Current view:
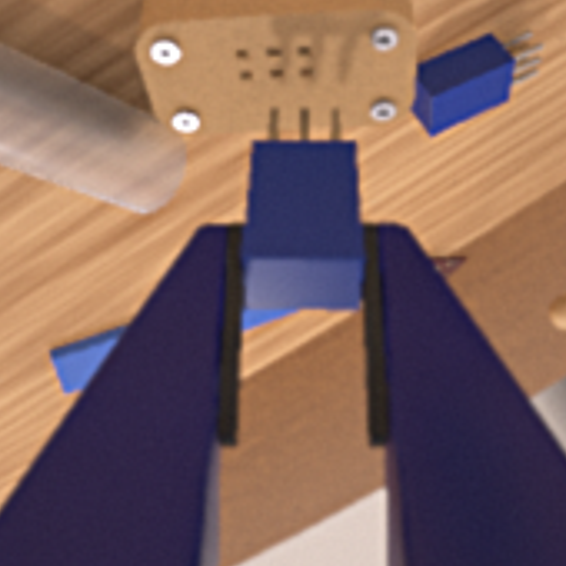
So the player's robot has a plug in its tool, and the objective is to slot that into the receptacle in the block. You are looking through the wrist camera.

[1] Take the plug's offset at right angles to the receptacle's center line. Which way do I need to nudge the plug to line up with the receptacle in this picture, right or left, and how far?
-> Left, 5 mm
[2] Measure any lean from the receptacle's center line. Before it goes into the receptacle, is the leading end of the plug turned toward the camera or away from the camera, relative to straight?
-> away
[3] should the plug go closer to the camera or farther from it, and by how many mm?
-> closer to the camera, 8 mm
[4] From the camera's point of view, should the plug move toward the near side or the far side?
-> Toward the near side.
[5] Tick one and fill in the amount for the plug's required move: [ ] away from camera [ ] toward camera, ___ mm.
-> Toward camera, 8 mm
